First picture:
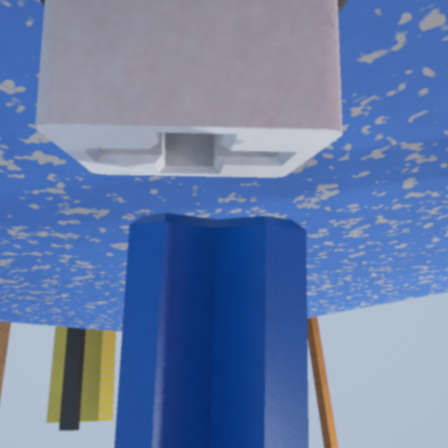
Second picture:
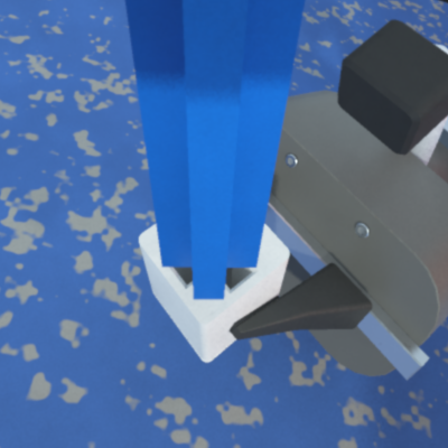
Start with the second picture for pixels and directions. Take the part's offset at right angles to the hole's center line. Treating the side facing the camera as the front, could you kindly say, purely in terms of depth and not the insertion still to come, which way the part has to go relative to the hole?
Toward the back
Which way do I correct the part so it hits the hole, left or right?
right
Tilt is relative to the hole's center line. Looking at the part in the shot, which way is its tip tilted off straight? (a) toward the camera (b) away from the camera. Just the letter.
a
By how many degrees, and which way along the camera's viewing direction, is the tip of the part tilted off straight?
2.6° toward the camera
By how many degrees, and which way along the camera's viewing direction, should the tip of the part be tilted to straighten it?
2.6° away from the camera
